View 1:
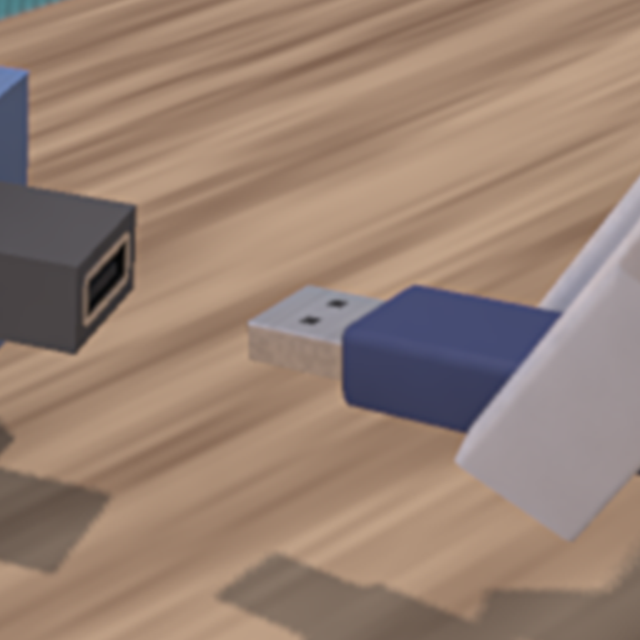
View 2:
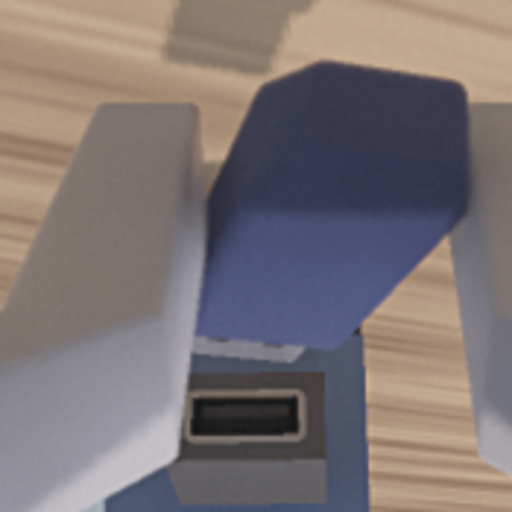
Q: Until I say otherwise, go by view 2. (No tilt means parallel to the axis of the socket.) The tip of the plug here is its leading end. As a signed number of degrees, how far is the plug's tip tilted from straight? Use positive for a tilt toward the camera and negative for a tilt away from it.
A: -9°
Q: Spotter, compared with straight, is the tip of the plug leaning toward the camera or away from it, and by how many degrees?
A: Away from the camera, 9°
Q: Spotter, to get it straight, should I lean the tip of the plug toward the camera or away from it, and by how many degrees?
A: Toward the camera, 9°
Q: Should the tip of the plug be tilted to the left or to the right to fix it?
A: The tip should be tilted to the right.
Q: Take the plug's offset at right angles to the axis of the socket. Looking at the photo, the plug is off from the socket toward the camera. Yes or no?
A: No
